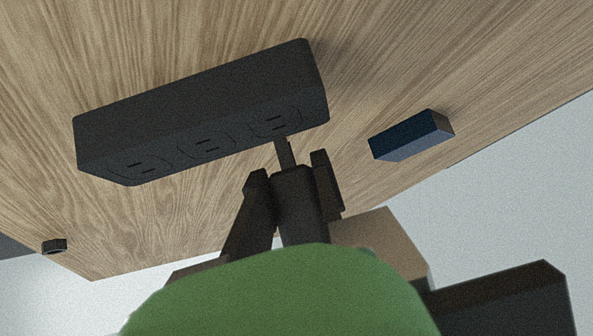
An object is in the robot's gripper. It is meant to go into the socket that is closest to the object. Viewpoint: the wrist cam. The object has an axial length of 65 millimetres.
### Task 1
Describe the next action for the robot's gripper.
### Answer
It's lined up and straight, so guide it straight in.

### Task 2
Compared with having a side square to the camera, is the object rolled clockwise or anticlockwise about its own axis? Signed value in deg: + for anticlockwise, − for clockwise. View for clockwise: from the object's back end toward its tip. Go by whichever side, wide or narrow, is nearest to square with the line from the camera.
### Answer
6
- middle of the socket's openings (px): (276, 123)
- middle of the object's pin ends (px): (281, 139)
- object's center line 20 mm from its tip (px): (292, 177)
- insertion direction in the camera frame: [-0.27, -0.92, 0.29]
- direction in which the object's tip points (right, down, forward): [-0.27, -0.92, 0.29]
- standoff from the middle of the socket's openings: 9 mm
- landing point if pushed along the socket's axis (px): (276, 123)
